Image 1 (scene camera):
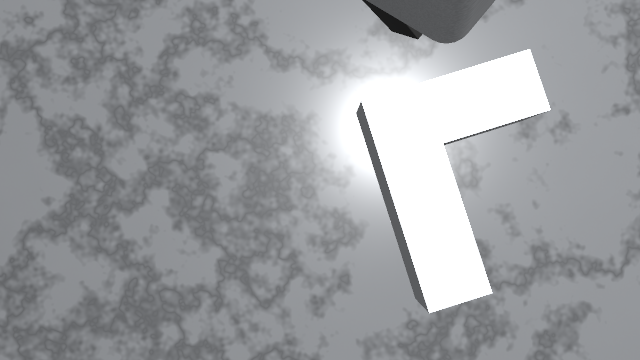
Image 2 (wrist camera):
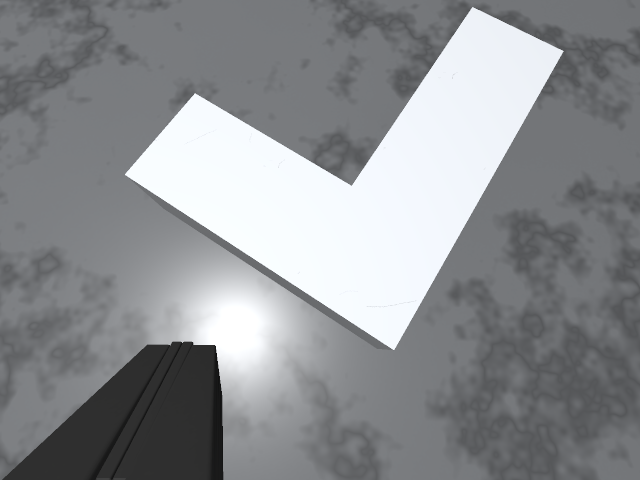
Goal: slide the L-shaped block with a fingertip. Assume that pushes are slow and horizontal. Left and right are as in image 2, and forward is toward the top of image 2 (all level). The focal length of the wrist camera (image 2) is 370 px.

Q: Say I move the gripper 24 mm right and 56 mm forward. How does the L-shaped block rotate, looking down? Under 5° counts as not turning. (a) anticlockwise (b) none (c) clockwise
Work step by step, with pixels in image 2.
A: The push goes from [187, 367] to [291, 162].
In image 2, it goes mostly up.
The center of mass is at [365, 183]. Projected to the push's height, it's at [363, 191].
The push's line passes left of the center of mass.
Pushing up, left of the center of mass, turns it clockwise.
Answer: c

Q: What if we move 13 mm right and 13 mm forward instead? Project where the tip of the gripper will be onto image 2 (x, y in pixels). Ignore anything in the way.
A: [243, 313]

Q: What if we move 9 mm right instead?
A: [223, 367]
